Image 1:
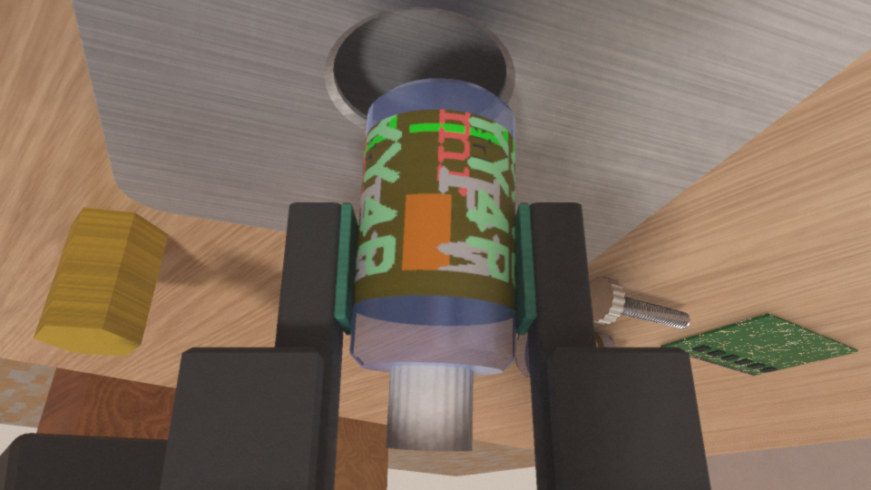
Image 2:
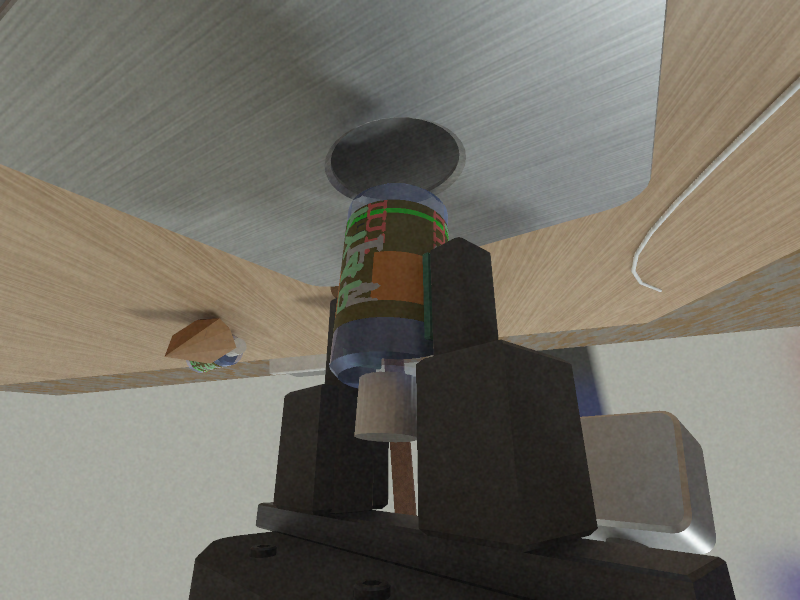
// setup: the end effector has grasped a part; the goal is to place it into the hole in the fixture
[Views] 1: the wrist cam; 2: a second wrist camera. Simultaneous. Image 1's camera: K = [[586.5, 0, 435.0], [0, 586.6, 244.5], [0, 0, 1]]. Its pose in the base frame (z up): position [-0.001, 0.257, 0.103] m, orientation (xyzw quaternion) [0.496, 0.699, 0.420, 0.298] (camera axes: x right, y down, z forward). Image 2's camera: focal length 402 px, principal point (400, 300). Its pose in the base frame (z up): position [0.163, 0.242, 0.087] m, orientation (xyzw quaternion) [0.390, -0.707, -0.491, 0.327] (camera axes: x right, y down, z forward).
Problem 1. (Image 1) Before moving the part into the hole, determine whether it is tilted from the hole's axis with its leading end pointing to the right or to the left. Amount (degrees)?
Right, 2 degrees
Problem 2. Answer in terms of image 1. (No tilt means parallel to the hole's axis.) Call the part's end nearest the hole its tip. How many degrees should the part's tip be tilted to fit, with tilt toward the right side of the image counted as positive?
-2°
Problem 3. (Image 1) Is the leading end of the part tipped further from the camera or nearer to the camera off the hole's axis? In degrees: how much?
Nearer, 11 degrees
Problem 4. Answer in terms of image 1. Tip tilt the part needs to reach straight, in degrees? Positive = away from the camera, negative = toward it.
+11°
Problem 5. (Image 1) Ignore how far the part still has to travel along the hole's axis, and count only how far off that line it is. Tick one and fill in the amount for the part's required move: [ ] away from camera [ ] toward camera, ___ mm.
Away from camera, 4 mm
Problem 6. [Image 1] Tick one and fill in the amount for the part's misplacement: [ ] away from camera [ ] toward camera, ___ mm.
Toward camera, 4 mm
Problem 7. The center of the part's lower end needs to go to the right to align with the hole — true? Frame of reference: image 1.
No
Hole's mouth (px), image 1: (420, 85)
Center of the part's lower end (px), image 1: (441, 113)
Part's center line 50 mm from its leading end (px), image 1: (431, 395)
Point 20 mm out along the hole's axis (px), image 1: (418, 169)
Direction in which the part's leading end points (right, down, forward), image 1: [0.04, -0.96, 0.29]
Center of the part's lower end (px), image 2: (398, 212)
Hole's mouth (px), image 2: (395, 168)
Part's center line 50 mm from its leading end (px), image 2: (388, 398)
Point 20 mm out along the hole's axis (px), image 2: (401, 236)
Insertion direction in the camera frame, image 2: [-0.08, -0.95, 0.30]
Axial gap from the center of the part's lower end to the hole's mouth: 10 mm
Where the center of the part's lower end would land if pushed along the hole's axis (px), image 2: (395, 180)
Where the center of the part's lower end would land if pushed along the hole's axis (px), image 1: (441, 72)
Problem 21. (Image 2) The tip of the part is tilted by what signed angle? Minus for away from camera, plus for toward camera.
-9°
